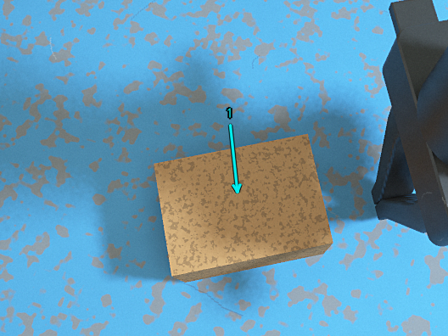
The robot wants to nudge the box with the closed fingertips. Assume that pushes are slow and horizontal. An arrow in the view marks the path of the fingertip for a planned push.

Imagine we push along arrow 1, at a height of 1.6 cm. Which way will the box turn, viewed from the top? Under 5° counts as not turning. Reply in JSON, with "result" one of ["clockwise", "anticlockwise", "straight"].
{"result": "straight"}
